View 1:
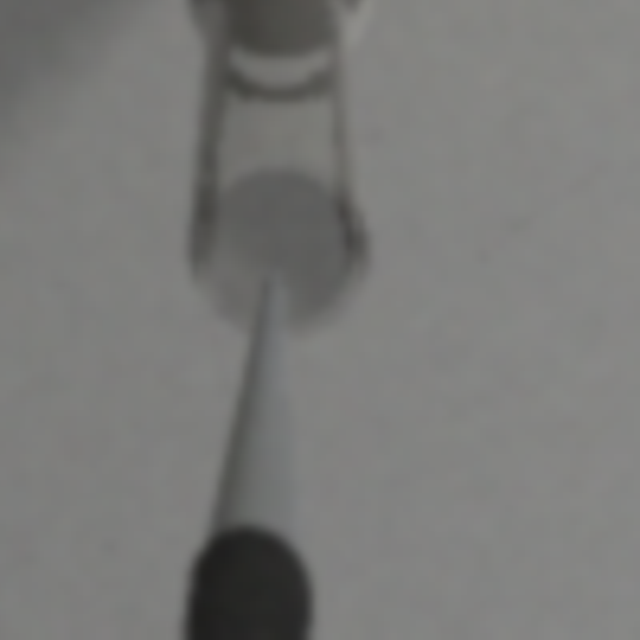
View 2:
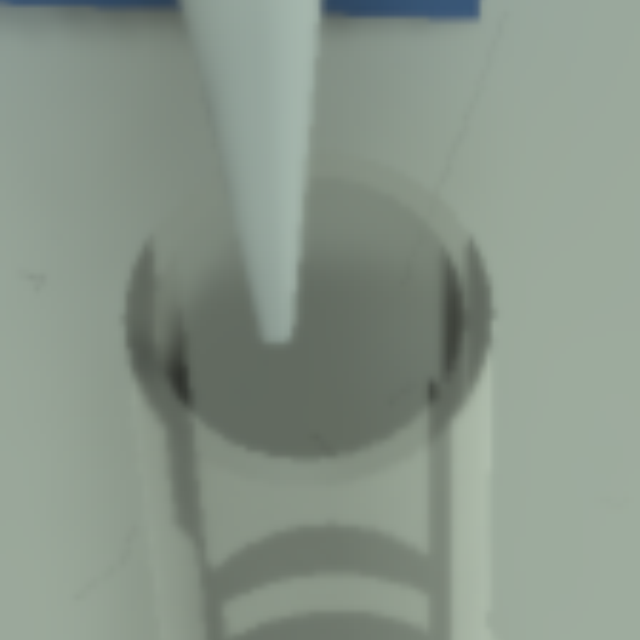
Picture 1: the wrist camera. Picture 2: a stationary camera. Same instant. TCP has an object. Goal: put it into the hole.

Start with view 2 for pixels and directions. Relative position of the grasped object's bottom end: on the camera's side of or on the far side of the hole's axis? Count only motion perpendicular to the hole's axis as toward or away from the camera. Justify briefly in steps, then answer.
View 2: leading end at x=276, y=329, hole at x=308, y=314
View 1: leading end at x=274, y=275, hole at x=278, y=247
Let g be the gap along the axis, d the offset away from view 2's camera, and s the offset to the right in view 2
s ≈ -1.5 mm
In view 2 it looks -0.6 mm out along the axis: 0.44 g + 0.9 d + 0.01 s = -0.6
In view 1 it looks 2.2 mm out along the axis: 0.49 g - 0.66 d - 0.57 s = 2.2
Solving: g = 1.1 mm, d = -1.2 mm
So: camera's side
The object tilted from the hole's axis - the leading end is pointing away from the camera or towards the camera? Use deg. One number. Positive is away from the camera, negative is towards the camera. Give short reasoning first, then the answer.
Leading end at x=276, y=329
20 mm back along its center line: x=257, y=87
If it were straight, that would be at x=262, y=111
The difference has a component of 23.7 px away from the camera
At about 21.43 px/mm, that's 23.7 / 21.43 = 1.1 mm
Its back end leans asin(1.1 / 20) = 3° that way, so its leading end points towards the camera
So: -3
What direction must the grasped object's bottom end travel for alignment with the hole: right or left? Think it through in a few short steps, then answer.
Leading end at x=276, y=329, hole at x=308, y=314
Gap along the axis ≈ 1.2 mm
Pushed straight in, it lands at x=276, y=341
Its miss has a component of 33.4 px left
Scale that way ≈ 22.34 px/mm
Offset = 33.4 / 22.34 = 1.5 mm
So: right
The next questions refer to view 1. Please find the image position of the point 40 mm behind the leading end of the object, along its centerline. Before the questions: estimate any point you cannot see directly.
x=249, y=603
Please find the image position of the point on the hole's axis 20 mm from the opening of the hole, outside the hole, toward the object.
x=278, y=392
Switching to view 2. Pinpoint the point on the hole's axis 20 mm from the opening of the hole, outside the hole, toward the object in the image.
x=297, y=97
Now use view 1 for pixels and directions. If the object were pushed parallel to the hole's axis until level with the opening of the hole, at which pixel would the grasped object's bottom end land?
x=274, y=268
